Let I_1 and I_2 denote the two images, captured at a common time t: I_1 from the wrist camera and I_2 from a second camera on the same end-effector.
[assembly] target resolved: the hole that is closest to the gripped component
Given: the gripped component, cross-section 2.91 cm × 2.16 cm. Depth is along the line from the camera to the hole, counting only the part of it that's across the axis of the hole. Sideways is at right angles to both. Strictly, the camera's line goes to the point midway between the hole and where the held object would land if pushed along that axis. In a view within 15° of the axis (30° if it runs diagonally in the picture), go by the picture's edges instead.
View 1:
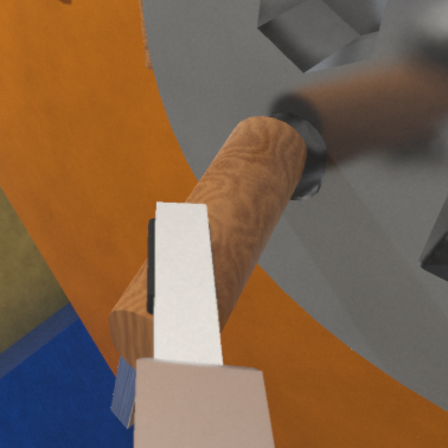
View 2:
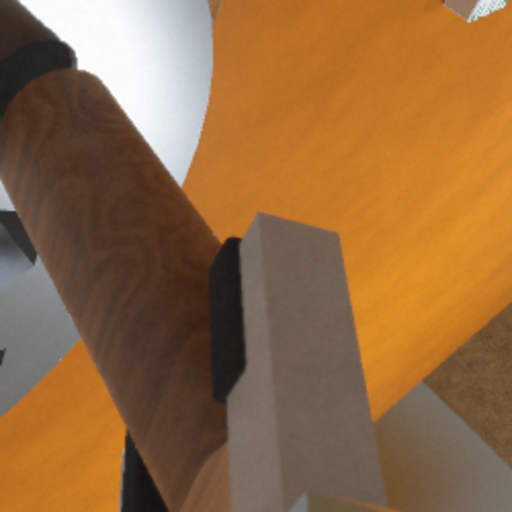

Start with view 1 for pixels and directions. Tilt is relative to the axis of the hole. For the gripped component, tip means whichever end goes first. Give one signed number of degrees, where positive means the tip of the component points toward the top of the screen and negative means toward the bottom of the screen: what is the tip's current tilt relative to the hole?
15
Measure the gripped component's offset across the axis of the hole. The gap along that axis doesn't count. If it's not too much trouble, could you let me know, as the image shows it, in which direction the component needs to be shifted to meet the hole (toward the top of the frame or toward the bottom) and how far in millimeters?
Toward the bottom of the frame, 4 mm
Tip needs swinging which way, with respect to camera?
Toward the camera.
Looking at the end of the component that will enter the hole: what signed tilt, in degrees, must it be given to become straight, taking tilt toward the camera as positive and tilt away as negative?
3°
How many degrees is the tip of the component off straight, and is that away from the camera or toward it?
3°, away from the camera
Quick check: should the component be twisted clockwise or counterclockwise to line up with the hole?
counterclockwise
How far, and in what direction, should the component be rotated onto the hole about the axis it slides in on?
3 degrees counterclockwise
